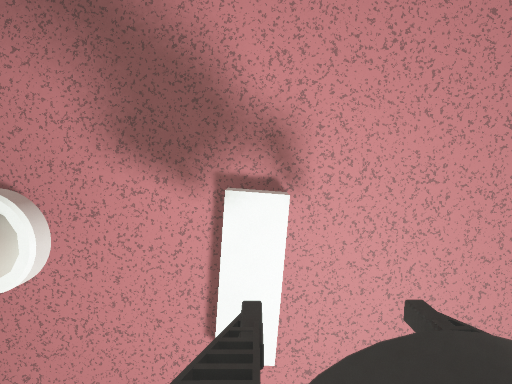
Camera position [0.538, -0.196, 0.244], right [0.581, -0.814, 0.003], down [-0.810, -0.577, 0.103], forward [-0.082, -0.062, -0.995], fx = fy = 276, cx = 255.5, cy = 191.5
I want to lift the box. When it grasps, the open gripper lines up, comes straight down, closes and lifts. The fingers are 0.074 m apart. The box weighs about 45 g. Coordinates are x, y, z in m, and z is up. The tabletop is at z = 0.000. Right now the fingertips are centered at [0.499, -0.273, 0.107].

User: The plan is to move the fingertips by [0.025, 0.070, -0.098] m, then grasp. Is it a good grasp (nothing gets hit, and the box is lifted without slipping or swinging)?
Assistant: No

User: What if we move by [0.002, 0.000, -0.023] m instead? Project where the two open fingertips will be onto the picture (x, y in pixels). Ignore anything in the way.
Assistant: [261, 288] and [384, 287]

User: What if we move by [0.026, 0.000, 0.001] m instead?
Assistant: [292, 271] and [436, 270]
